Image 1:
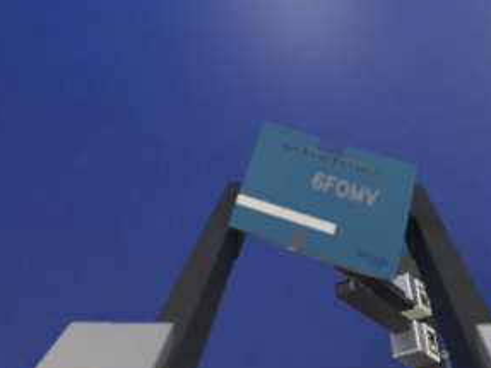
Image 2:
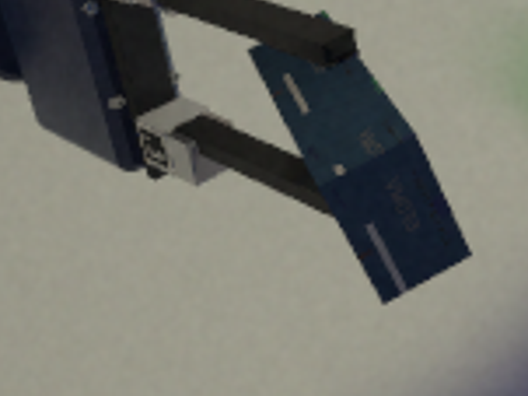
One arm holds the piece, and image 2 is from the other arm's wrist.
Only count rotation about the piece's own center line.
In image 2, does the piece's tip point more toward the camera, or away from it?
toward
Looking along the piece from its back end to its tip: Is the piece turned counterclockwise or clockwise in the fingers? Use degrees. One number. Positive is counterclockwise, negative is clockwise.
-16
